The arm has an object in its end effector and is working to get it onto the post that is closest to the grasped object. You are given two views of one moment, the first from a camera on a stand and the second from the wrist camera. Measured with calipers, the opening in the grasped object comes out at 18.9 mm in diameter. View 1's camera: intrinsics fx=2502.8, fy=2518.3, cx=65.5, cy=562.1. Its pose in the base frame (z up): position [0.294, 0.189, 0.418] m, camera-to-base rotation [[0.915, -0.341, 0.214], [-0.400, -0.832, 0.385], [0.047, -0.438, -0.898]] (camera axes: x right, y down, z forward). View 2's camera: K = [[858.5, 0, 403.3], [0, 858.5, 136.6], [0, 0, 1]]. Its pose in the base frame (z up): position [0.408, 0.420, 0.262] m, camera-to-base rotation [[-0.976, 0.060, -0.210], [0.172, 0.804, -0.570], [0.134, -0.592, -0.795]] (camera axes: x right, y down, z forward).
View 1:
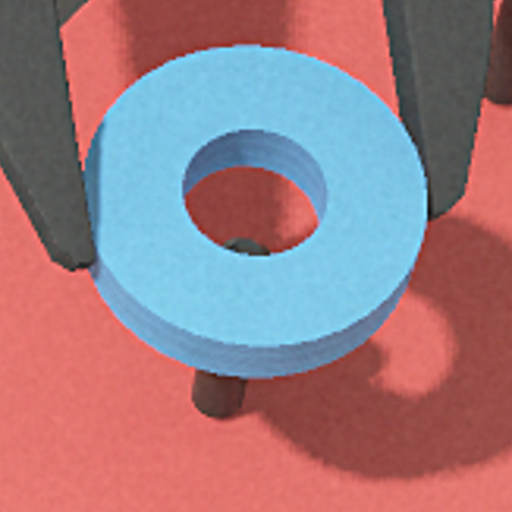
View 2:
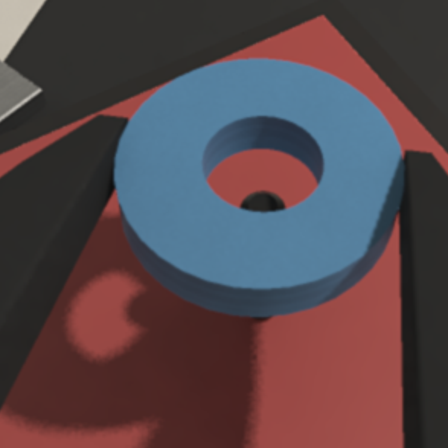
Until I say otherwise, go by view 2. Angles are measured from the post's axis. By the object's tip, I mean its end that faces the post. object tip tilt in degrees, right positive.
-2
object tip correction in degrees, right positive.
2
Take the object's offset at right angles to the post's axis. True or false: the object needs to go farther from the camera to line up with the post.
True
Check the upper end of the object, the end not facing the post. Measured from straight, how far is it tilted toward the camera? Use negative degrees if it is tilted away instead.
-2°
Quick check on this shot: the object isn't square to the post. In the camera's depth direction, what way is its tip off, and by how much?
Toward the camera, 2°
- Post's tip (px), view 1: (245, 255)
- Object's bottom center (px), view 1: (248, 227)
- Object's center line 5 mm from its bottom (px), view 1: (252, 207)
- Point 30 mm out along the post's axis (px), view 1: (272, 120)
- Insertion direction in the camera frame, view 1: [-0.05, 0.44, 0.90]
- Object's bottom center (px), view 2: (262, 194)
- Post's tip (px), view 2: (262, 205)
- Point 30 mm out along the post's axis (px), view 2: (263, 93)
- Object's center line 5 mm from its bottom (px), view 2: (263, 176)
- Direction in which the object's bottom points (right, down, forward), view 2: [-0.16, 0.62, 0.77]
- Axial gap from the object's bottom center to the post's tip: 5 mm
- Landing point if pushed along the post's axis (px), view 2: (262, 210)
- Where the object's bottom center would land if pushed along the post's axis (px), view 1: (243, 248)
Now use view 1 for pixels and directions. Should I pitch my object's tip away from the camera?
No.
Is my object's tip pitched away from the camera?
Yes.
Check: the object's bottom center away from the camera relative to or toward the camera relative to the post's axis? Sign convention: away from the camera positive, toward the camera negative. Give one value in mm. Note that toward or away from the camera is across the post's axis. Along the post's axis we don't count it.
1
